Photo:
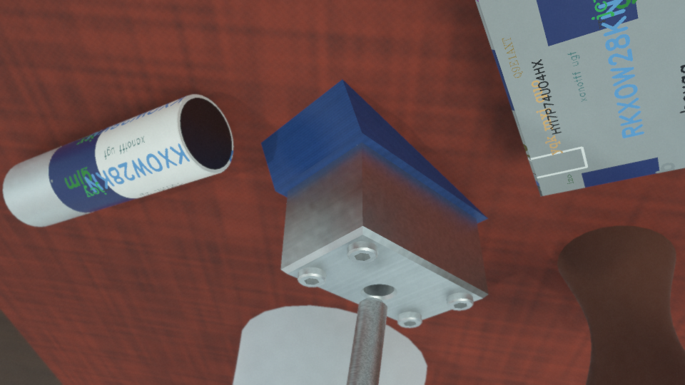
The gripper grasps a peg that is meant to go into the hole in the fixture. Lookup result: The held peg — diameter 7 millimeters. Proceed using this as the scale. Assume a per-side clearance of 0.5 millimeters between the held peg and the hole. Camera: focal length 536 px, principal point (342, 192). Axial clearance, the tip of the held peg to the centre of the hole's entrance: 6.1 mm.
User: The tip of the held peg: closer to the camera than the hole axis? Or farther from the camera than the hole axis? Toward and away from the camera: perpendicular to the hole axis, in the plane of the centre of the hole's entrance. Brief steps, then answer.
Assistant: Tip at (373, 301), hole at (378, 292)
Gap along the axis ≈ 6.1 mm
Pushed straight in, it lands at (373, 278)
Its miss has a component of 13.8 px closer to the camera
Scale that way ≈ 1.77 px/mm
Offset = 13.8 / 1.77 = 7.8 mm
Final answer: Closer
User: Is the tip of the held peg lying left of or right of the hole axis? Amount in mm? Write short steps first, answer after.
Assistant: Tip at (373, 301), hole at (378, 292)
Gap along the axis ≈ 6.1 mm
Pushed straight in, it lands at (373, 278)
Its miss has a component of 5.3 px left
Scale that way ≈ 3.95 px/mm
Offset = 5.3 / 3.95 = 1.3 mm
Final answer: Left, 1.3 mm
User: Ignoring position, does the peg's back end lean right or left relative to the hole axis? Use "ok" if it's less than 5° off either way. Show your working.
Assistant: Tip at (373, 301)
10 mm back along its center line: (368, 341)
If it were straight, that would be at (374, 341)
The difference has a component of 6.4 px left
At about 4.35 px/mm, that's 6.4 / 4.35 = 1.5 mm
Its back end leans asin(1.5 / 10) = 9° that way, so its tip points right
Final answer: Left
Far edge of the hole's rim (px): (379, 299)
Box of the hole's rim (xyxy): [363, 285, 394, 299]
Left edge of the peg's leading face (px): (364, 300)
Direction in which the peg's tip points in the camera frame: [0.16, -0.80, 0.58]
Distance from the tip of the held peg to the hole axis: 7.9 mm
